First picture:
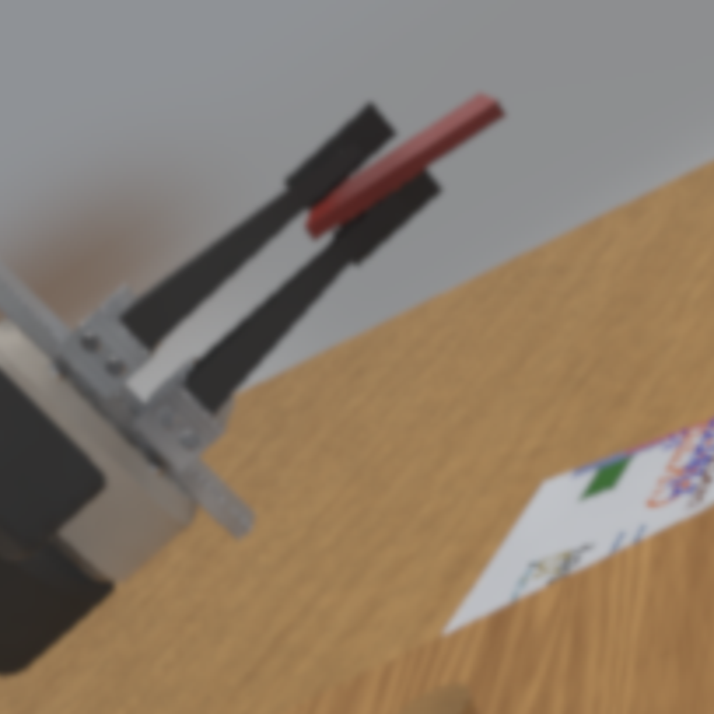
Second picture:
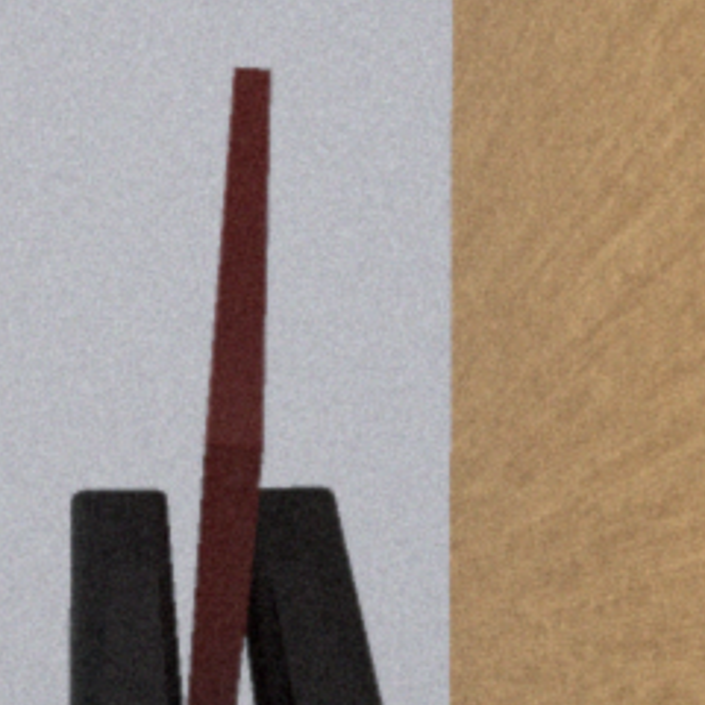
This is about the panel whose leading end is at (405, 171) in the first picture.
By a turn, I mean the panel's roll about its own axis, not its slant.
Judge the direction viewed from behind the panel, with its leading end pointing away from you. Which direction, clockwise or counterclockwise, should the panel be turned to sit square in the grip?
clockwise

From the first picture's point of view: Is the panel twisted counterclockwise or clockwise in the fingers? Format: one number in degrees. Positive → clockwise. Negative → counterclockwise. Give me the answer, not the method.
8

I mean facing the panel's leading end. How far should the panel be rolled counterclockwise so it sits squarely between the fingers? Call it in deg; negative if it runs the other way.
8

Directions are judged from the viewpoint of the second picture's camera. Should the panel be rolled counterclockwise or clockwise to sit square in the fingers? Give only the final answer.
counterclockwise
